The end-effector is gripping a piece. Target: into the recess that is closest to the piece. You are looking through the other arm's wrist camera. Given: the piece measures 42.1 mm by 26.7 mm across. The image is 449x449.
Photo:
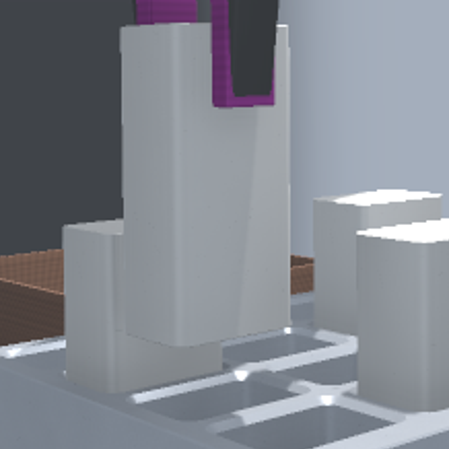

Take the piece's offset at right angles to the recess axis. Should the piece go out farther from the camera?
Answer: No
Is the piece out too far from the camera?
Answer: Yes
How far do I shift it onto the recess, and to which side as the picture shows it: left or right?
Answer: 2.6 mm to the right
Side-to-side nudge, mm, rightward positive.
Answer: 2.6 mm
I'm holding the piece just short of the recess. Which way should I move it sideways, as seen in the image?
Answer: Right.
